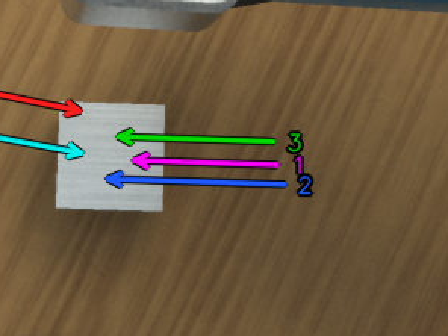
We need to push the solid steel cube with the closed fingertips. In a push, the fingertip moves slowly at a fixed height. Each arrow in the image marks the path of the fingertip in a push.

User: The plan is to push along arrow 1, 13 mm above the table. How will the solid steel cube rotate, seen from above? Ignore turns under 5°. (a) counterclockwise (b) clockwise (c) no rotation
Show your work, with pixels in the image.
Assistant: The push goes from [277, 165] to [135, 160].
In the image, it goes mostly left.
The center of mass is at [110, 159].
The push's line passes through the center of mass.
Pushing left, through the center of mass, slides it with almost no turn.
Answer: c
